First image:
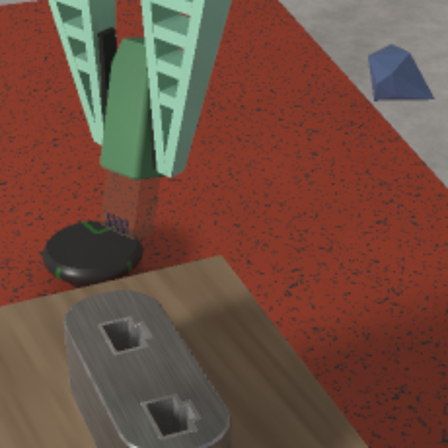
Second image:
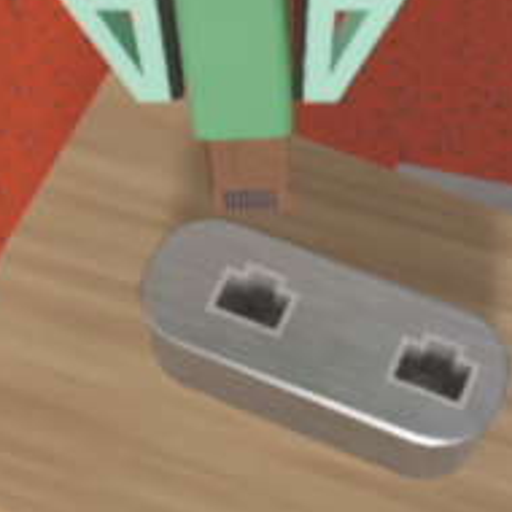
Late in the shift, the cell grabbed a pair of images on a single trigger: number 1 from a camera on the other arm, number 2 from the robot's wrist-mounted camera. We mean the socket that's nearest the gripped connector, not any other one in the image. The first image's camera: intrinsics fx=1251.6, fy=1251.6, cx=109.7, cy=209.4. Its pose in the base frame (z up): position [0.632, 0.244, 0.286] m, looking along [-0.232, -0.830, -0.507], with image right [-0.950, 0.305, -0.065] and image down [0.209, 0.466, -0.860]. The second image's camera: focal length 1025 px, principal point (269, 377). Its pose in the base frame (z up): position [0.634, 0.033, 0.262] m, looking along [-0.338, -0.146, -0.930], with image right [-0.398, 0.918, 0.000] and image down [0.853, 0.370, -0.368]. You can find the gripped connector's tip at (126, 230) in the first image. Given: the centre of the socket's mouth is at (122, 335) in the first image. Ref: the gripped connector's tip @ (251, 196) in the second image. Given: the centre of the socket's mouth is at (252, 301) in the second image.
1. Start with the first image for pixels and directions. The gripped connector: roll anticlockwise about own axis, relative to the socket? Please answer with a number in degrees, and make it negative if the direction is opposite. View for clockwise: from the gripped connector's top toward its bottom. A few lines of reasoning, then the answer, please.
Across its bottom, its midline runs from (112, 233) to (139, 228)
Matched to the socket, that would run from (109, 230) to (143, 231)
So it's rolled about 23° anticlockwise
Answer: 23
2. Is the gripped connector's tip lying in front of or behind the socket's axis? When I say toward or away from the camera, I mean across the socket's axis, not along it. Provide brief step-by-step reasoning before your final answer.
The first image: bottom at (126, 230), socket at (122, 335)
The second image: bottom at (251, 196), socket at (252, 301)
Let g be the gap along the axis, d the offset away from the first image's camera, and s the offset to the right in the first image
s ≈ 2.8 mm
In the first image it looks 24.9 mm out along the axis: 0.81 g + 0.59 d = 24.9
In the second image it looks 0.4 mm across the axis (right is positive): -0.75 d + 0.66 s = 0.4
Solving: g = 29.3 mm, d = 1.9 mm
Answer: Behind
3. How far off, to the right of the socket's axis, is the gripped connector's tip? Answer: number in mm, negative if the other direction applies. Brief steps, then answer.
Bottom at (126, 230), socket at (122, 335)
Gap along the axis ≈ 29.5 mm
Pushed straight in, it lands at (133, 330)
Its miss has a component of 11.1 px to the right
Scale that way ≈ 3.97 px/mm
Offset = 11.1 / 3.97 = 2.8 mm
Answer: 2.8
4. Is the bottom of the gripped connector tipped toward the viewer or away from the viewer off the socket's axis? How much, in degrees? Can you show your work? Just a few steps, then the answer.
If it were straight, the gripped connector would be seen about 59° from end-on
It's seen about 73° from end-on
Its top leans 73 - 59 = 14° away from the viewer, so its bottom points toward the viewer
Answer: Toward, 14°
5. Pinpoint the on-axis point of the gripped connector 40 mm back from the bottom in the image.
(147, 67)
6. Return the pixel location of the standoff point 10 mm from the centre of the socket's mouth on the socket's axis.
(120, 302)
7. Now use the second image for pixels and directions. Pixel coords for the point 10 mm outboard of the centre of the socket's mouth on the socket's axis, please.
(251, 275)
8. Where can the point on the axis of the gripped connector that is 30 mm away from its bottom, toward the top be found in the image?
(234, 17)
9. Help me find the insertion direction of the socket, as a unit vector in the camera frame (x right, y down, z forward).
[0.00, 0.37, 0.93]
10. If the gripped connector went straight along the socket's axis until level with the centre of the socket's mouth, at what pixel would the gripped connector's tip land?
(254, 284)
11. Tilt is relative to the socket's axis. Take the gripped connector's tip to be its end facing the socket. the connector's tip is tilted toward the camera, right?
yes
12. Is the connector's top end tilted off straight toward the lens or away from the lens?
Away from the lens, 17 degrees.
